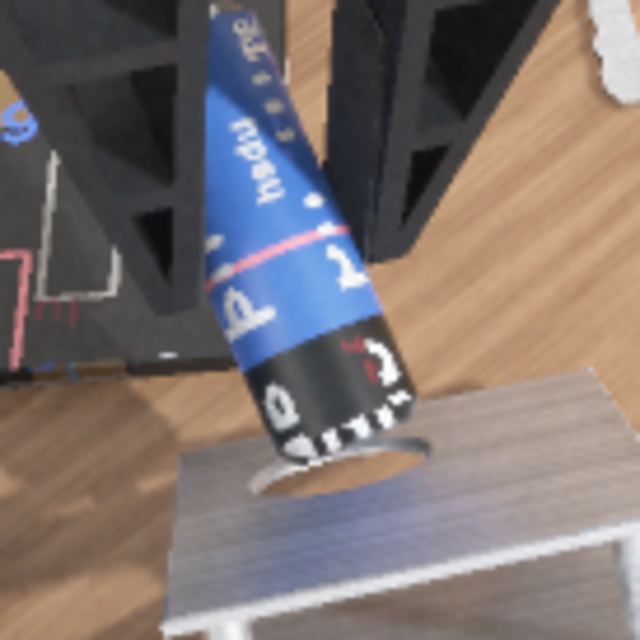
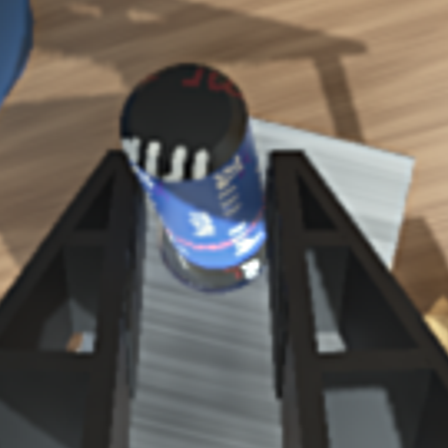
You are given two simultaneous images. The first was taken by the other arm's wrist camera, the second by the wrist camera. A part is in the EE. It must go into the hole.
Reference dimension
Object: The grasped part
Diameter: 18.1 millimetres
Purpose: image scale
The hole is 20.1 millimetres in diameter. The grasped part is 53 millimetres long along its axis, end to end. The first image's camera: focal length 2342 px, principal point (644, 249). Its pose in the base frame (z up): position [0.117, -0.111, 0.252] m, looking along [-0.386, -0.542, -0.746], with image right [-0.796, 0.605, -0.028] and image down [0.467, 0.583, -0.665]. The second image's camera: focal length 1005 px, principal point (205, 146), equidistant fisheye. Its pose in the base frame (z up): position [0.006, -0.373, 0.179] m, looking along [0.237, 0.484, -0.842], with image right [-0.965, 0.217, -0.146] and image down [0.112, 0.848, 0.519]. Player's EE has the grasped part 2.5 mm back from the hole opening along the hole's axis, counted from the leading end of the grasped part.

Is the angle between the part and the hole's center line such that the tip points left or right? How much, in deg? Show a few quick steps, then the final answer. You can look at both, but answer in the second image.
Tip at (226, 241)
50 mm back along its center line: (184, 125)
If it were straight, that would be at (234, 239)
The difference has a component of 49.2 px left
At about 7.32 px/mm, that's 49.2 / 7.32 = 6.7 mm
Its back end leans asin(6.7 / 50) = 8° that way, so its tip points right
=> right, 8°

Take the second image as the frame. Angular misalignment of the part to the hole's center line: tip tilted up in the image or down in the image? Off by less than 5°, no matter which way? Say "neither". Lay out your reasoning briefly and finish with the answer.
Tip at (226, 241)
50 mm back along its center line: (184, 125)
If it were straight, that would be at (234, 239)
The difference has a component of 116.2 px up in the image
At about 7.3 px/mm, that's 116.2 / 7.3 = 15.9 mm
Its back end leans asin(15.9 / 50) = 19° that way, so its tip points down in the image
=> down

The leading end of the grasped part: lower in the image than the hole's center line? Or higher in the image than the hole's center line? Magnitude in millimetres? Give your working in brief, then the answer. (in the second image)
Tip at (226, 241), hole at (215, 235)
Gap along the axis ≈ 2.5 mm
Pushed straight in, it lands at (226, 241)
Its miss has a component of 5.8 px down in the image
Scale that way ≈ 5.34 px/mm
Offset = 5.8 / 5.34 = 1.1 mm
=> lower, 1.1 mm

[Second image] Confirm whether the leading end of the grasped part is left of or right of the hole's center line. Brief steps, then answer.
Tip at (226, 241), hole at (215, 235)
Gap along the axis ≈ 2.5 mm
Pushed straight in, it lands at (226, 241)
Its miss has a component of 10.7 px right
Scale that way ≈ 5.35 px/mm
Offset = 10.7 / 5.35 = 2.0 mm
=> right
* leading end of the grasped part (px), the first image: (355, 442)
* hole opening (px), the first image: (340, 465)
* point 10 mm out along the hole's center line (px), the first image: (324, 384)
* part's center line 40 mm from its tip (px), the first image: (222, 131)
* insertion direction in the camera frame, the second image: [0.00, 0.10, 1.00]
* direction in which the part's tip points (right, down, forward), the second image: [0.13, 0.41, 0.90]
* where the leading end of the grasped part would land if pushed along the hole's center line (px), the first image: (359, 463)
